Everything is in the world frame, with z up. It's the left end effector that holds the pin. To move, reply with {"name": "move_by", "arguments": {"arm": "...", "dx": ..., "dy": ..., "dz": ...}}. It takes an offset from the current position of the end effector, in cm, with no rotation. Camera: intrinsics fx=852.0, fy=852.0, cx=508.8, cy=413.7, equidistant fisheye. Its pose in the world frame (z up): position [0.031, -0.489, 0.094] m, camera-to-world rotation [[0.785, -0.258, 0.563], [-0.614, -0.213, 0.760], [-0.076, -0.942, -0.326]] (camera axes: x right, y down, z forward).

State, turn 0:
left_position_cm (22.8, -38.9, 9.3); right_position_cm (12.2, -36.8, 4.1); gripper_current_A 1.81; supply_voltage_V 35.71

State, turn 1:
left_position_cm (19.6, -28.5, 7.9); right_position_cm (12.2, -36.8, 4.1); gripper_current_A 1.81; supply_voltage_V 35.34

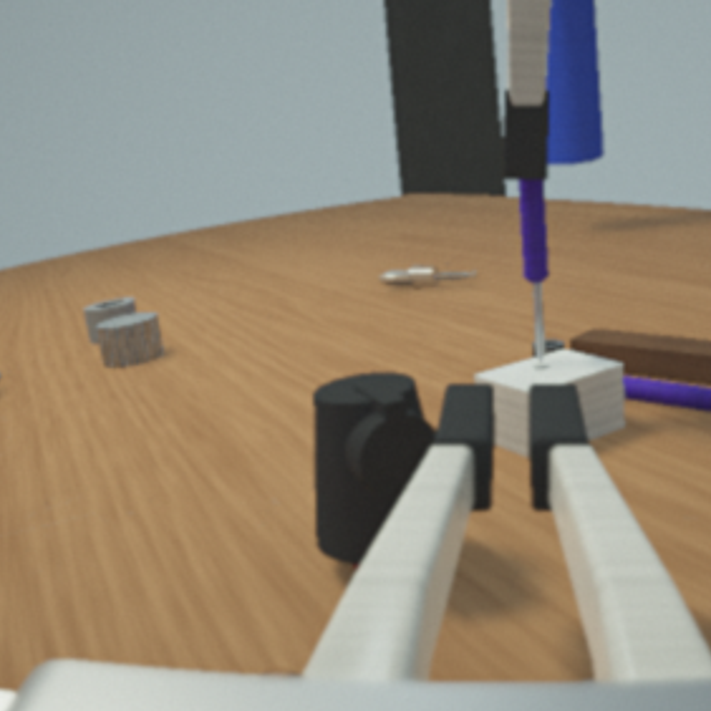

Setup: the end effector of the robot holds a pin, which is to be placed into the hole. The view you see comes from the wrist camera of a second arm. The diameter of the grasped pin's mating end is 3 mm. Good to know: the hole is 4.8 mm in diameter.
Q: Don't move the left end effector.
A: {"name": "move_by", "arguments": {"arm": "left", "dx": 0.0, "dy": 0.0, "dz": 0.0}}
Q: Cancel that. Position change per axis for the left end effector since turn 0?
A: (-3.2, 10.4, -1.4)
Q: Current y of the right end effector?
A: -36.8 cm
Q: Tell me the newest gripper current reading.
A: 1.81 A
